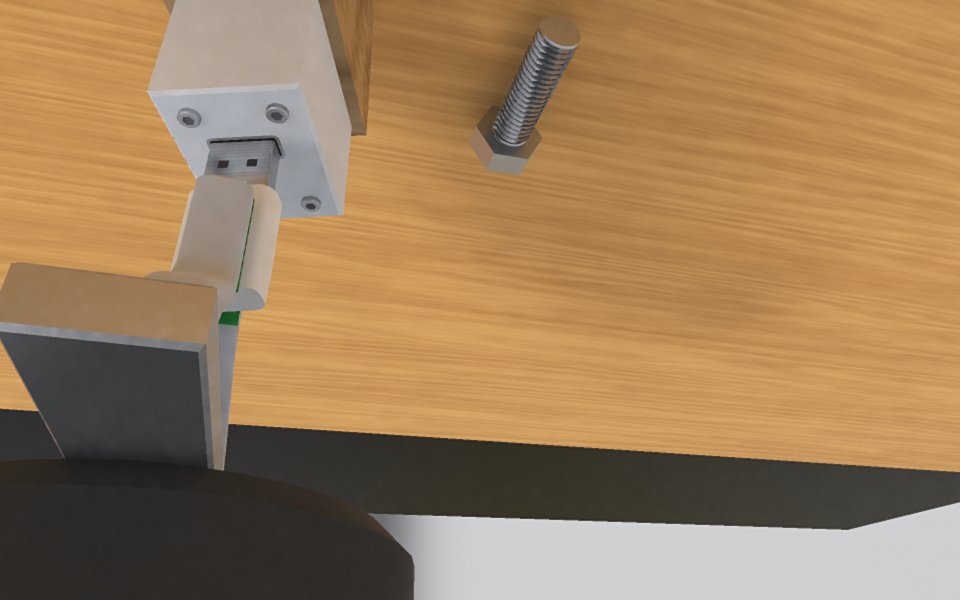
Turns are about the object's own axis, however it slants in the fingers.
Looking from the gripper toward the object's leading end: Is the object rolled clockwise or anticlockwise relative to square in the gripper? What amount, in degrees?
19 degrees anticlockwise
